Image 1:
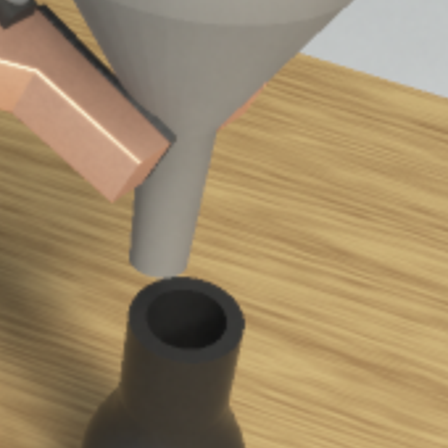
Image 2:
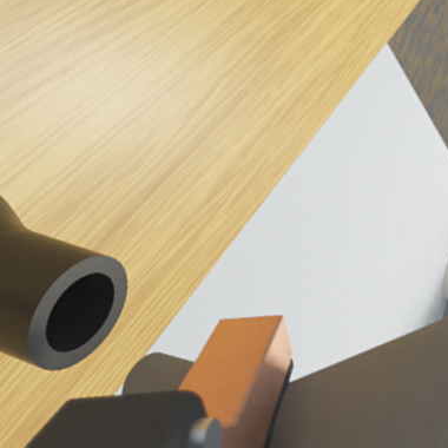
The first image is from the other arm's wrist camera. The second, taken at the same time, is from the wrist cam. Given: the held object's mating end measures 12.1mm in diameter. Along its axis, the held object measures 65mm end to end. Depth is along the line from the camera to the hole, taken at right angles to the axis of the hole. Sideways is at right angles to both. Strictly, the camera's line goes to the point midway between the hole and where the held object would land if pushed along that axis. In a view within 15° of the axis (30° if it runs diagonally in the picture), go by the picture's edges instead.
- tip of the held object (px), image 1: (158, 260)
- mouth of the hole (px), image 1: (186, 319)
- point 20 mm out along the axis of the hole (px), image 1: (200, 237)
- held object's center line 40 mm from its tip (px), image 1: (191, 43)
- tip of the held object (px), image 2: (147, 381)
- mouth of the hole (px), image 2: (82, 311)
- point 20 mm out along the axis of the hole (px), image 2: (173, 344)
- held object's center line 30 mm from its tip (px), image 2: (285, 433)
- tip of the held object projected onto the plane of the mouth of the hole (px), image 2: (70, 352)
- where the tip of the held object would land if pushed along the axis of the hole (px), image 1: (148, 328)
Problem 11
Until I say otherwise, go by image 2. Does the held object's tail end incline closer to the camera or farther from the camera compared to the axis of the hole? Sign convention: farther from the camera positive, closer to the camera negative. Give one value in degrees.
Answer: -10
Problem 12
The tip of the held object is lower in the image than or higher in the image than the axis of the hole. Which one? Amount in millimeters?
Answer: lower, 6.5 mm
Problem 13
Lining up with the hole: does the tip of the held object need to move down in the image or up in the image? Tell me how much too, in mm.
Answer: up, 6.5 mm
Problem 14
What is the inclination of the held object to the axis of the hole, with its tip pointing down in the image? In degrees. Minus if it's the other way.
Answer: 1
